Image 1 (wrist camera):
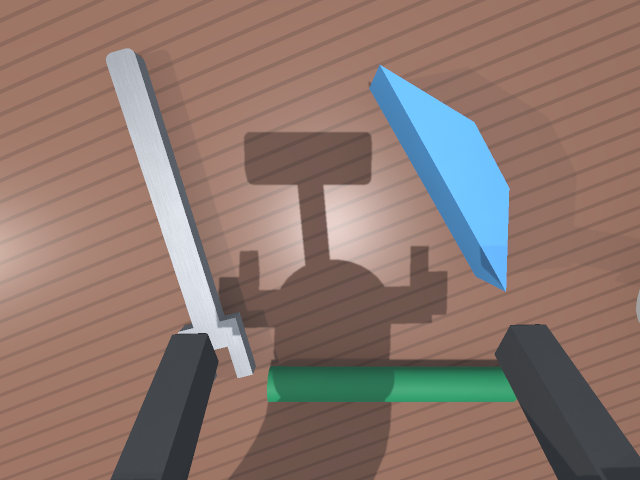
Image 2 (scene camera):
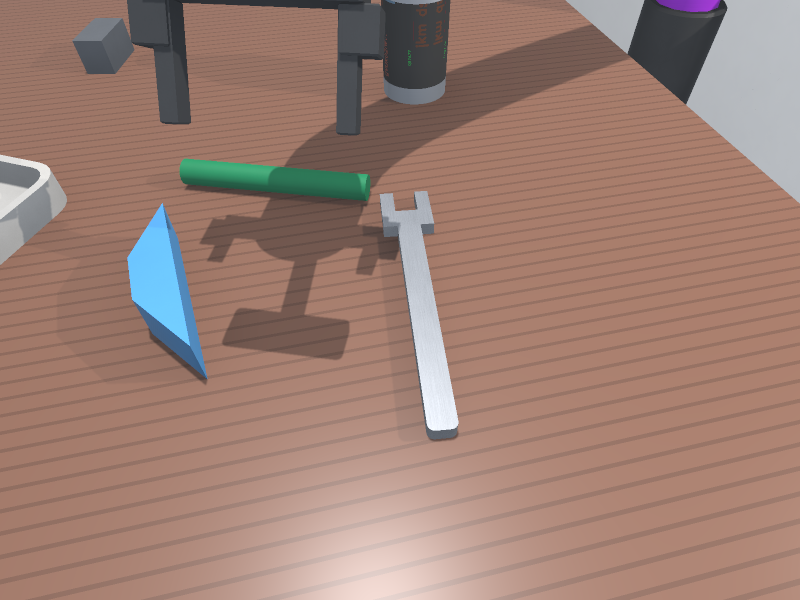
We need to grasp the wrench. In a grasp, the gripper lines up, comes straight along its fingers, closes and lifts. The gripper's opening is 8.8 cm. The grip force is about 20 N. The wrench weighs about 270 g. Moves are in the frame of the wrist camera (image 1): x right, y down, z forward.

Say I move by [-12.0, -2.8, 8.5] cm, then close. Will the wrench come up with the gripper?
Yes.

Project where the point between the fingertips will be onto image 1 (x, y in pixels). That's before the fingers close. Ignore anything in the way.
[131, 245]

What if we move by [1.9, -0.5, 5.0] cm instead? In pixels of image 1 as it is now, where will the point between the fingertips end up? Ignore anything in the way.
[385, 295]

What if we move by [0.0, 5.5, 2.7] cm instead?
[348, 459]
